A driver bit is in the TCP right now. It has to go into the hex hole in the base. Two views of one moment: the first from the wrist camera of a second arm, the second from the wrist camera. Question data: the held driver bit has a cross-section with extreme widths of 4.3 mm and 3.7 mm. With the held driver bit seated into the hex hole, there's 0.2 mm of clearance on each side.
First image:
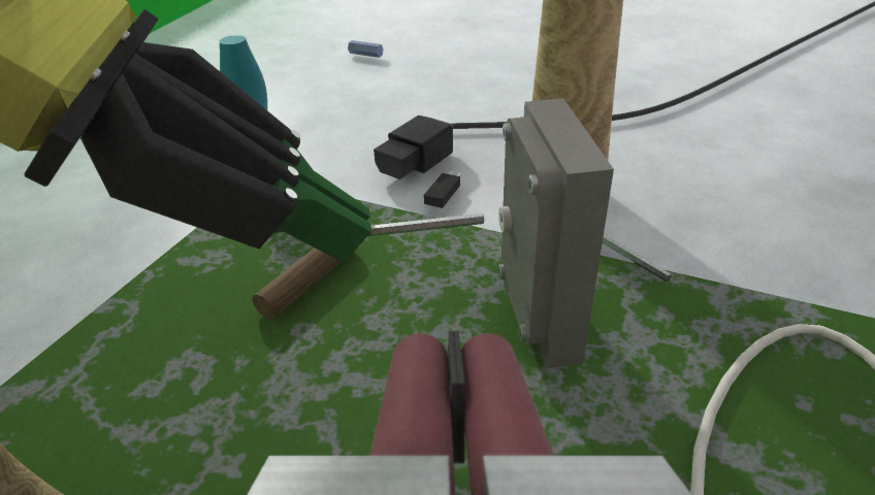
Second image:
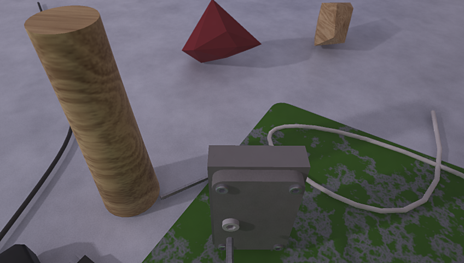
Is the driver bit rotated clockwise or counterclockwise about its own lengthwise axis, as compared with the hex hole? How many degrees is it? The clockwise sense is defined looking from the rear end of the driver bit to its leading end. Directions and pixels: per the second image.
Hard to tell from this view: probably between 18 deg clockwise and 15 deg counterclockwise. A closer look or another angle would help.
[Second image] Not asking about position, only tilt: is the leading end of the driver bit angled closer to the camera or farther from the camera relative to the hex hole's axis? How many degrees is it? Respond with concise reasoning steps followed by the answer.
If it were straight, the driver bit would be seen about 65° from end-on
It's seen about 65° from end-on
Its rear end leans 65 - 65 = 0°
So: 0 deg
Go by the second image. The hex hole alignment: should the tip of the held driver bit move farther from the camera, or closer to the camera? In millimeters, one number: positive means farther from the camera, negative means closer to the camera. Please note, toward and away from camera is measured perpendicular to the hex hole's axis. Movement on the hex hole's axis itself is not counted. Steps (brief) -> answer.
The second image: leading end at (229,238), hex hole at (230,227)
The first image: leading end at (483,218), hex hole at (501,219)
Let g be the gap along the axis, d the offset away from the second image's camera, and s the offset to the right in the second image
s ≈ -0.5 mm
In the second image it looks 6.0 mm out along the axis: 0.89 g + 0.46 d = 6.0
In the first image it looks -1.2 mm across the axis (down is positive): 0.82 d + 0.58 s = -1.2
Solving: g = 7.3 mm, d = -1.1 mm
So: 1.1
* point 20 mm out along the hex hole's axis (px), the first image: (452,224)
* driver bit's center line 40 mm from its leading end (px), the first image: (384,229)
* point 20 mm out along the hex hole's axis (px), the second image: (230,261)
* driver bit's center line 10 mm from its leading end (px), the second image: (229,255)
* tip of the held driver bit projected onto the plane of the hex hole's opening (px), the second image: (229,226)
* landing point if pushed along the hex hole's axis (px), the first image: (501,216)
